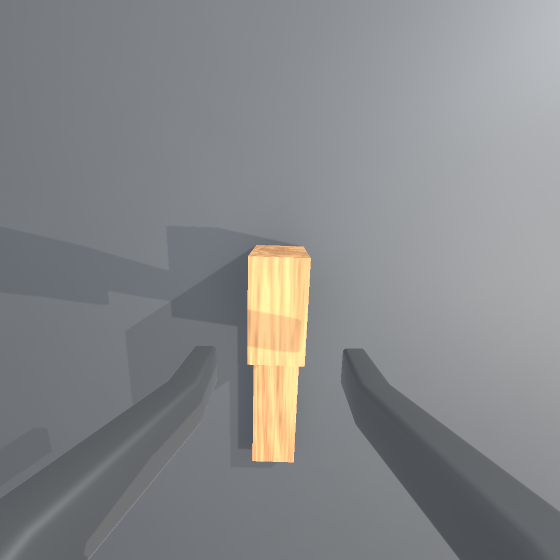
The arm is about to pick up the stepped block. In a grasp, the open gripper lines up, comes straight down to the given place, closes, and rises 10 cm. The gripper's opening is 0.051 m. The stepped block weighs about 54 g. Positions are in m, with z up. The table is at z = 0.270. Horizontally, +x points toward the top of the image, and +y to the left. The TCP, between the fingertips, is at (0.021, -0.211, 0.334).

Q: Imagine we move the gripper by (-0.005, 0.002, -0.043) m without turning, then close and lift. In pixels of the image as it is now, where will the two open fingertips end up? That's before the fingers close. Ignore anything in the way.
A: (230, 333) and (321, 334)

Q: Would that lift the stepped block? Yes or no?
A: Yes

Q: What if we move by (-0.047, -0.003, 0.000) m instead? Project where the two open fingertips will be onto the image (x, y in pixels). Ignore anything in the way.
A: (228, 459) and (342, 461)

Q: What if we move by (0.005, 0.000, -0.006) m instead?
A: (219, 347) and (339, 349)

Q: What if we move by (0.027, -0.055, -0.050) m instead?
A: (333, 274) and (424, 276)

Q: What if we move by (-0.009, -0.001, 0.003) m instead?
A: (218, 388) and (343, 390)

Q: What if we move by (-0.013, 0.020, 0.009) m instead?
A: (162, 406) and (293, 409)

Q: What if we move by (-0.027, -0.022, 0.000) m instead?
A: (271, 422) and (389, 424)
